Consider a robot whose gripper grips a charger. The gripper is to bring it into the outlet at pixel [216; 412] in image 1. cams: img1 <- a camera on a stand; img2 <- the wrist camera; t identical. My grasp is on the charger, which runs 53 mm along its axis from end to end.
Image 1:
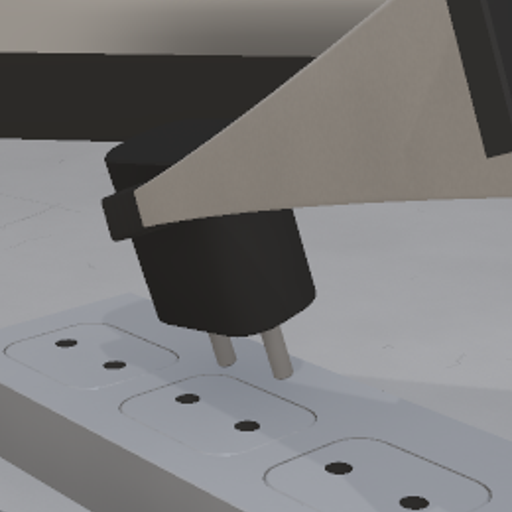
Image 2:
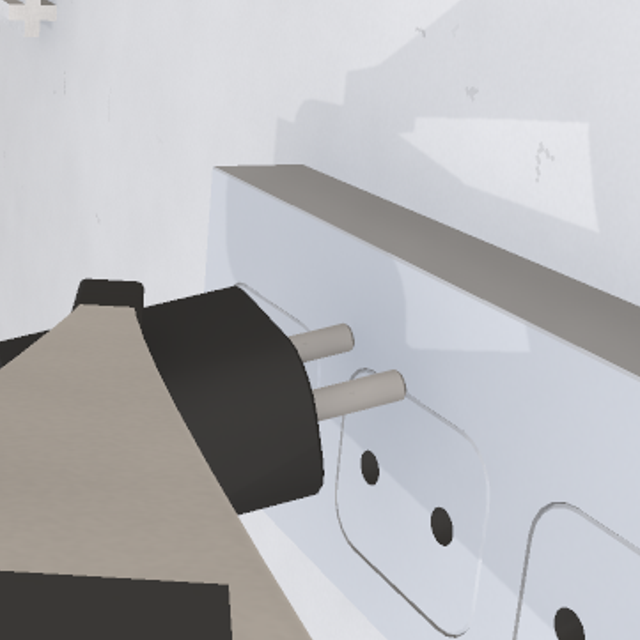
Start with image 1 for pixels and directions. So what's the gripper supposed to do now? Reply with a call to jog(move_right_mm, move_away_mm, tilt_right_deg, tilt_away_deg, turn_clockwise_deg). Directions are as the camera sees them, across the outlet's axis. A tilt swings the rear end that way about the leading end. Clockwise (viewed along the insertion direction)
jog(-8.3, -18.1, 15, 2, 0)
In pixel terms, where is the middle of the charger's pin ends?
(255, 369)
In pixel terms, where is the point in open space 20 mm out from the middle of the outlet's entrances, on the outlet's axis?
(214, 320)
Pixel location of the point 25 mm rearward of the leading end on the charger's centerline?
(222, 265)
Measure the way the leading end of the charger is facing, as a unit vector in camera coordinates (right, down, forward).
[0.29, 0.87, 0.41]
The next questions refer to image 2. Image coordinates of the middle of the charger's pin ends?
(374, 358)
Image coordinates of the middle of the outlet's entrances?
(404, 495)
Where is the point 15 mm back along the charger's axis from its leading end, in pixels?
(276, 383)
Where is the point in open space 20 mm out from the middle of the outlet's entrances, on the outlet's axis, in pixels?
(279, 512)
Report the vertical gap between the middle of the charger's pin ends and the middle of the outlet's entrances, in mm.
1.9
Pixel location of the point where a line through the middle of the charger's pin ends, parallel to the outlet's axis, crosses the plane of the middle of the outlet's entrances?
(386, 357)
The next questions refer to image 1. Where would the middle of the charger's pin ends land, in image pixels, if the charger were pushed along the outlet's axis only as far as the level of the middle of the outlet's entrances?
(255, 377)
